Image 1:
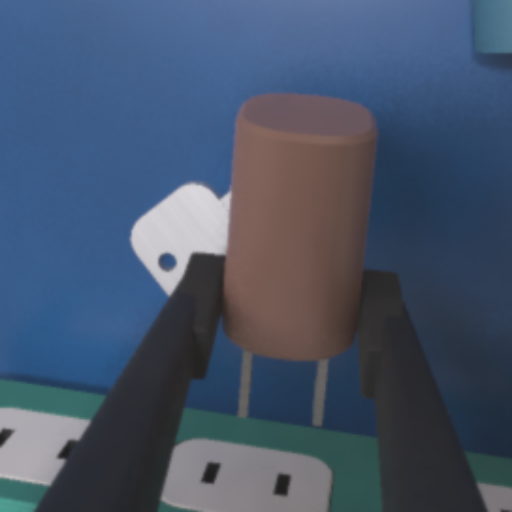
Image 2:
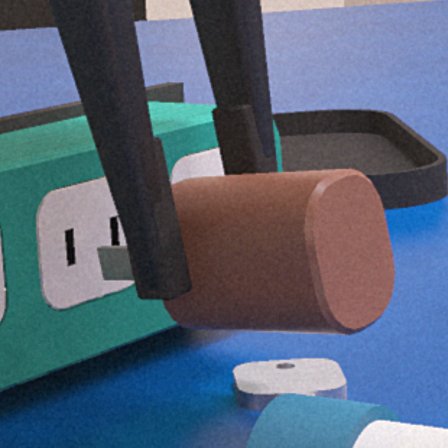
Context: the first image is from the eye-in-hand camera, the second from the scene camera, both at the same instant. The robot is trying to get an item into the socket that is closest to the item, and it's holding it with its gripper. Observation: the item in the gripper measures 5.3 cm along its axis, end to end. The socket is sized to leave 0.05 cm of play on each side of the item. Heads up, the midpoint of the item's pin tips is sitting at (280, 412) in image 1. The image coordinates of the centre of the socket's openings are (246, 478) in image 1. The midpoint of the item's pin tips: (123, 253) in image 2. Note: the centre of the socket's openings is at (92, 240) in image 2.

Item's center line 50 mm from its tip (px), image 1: (305, 133)
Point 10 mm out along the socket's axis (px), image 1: (251, 424)
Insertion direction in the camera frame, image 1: [-0.09, 0.99, 0.11]
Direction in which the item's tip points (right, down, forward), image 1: [-0.08, 0.97, 0.22]
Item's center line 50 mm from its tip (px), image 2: (338, 251)
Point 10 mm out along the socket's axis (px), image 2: (130, 245)
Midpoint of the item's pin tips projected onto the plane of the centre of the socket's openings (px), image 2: (76, 246)
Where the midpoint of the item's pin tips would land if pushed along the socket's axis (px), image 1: (273, 482)
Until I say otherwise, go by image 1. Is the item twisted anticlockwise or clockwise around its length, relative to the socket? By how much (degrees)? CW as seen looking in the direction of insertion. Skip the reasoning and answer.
Anticlockwise, 5°
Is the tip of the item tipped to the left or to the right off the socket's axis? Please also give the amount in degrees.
0°
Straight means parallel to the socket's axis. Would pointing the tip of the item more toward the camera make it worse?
No
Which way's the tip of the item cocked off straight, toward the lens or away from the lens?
Away
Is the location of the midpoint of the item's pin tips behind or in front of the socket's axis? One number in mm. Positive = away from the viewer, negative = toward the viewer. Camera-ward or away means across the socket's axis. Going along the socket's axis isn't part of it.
-0.3
